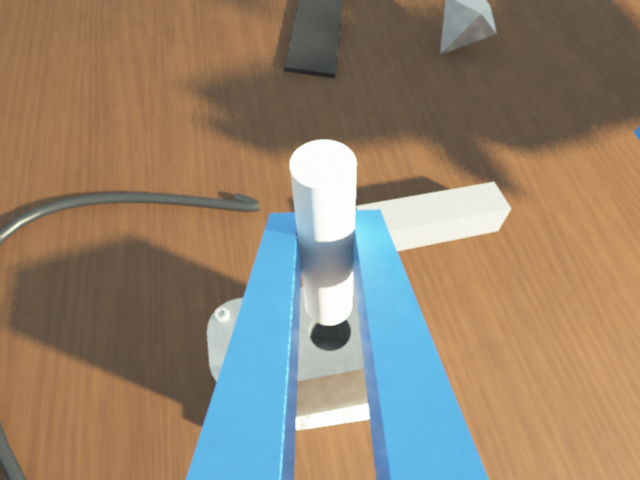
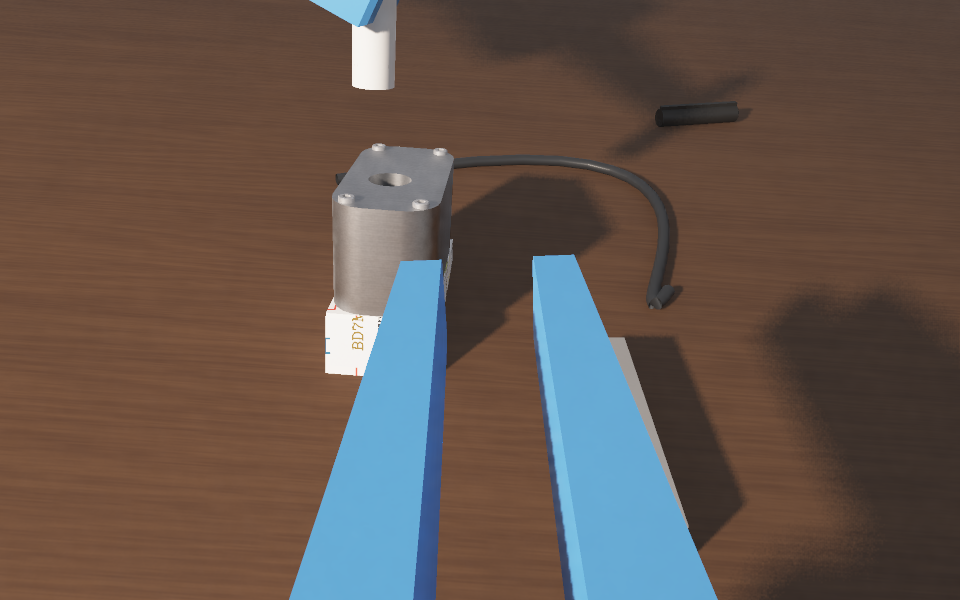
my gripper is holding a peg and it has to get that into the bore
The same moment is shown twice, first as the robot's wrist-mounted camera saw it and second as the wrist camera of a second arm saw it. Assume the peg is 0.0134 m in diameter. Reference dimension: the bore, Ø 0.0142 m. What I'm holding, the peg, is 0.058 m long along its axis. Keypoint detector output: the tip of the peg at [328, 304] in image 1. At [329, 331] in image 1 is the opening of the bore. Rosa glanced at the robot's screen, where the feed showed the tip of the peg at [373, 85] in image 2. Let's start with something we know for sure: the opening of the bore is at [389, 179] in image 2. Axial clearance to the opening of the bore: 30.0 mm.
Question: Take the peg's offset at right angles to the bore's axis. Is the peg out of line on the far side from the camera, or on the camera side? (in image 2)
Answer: On the far side from the camera, 2.0 mm.
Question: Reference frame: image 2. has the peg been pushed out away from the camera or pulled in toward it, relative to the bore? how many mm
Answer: pushed out away from the camera, 2.0 mm
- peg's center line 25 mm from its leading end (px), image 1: [326, 254]
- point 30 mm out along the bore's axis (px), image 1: [328, 286]
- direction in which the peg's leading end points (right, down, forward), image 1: [0.03, 0.58, 0.81]
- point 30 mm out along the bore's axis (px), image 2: [391, 87]
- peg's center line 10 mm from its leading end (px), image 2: [373, 52]
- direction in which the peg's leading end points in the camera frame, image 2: [-0.07, 0.90, 0.44]
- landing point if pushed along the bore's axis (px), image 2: [373, 177]
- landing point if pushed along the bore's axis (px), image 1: [330, 347]
